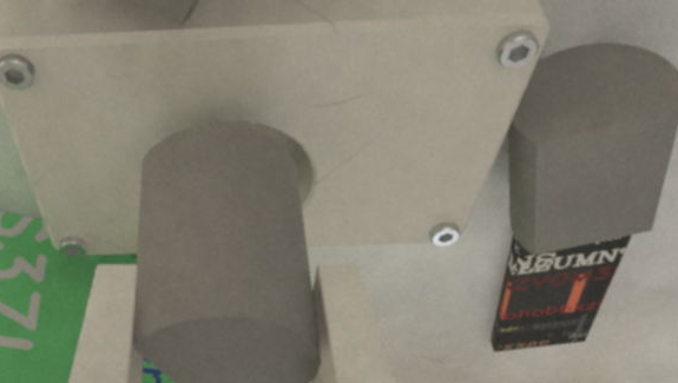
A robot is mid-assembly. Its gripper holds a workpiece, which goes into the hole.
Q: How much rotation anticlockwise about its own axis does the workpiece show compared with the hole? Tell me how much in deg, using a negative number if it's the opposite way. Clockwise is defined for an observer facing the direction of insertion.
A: 25
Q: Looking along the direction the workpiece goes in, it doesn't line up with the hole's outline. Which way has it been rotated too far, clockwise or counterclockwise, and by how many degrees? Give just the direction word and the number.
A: counterclockwise 25
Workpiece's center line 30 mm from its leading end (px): [220, 322]
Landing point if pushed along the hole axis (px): [215, 142]
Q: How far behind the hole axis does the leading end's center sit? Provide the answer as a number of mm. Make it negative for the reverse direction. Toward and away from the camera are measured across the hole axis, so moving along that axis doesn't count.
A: -12.6
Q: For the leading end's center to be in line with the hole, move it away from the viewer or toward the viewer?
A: Away
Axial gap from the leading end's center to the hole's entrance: 11.5 mm
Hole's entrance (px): [231, 186]
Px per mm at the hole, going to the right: 4.7
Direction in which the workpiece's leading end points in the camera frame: [-0.01, -0.82, 0.57]
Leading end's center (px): [216, 186]
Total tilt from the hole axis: 0°
